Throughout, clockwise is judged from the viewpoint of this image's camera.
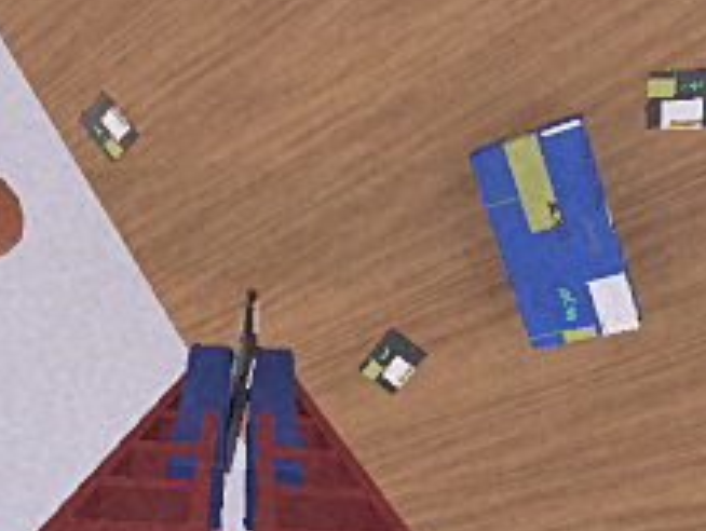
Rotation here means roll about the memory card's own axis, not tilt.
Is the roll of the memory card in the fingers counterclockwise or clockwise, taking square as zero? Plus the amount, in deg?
8° clockwise
